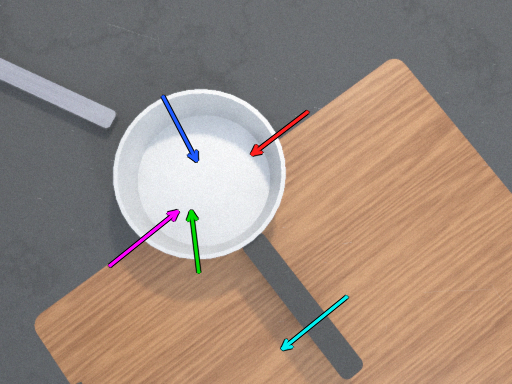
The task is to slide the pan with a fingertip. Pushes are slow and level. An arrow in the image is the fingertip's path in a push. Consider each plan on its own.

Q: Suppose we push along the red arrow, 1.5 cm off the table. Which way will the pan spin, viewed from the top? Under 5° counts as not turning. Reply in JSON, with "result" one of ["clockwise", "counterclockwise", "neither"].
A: {"result": "neither"}

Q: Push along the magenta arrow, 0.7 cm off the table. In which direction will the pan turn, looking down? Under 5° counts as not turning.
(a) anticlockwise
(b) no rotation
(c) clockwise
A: b

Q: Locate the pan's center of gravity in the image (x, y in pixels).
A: [210, 187]
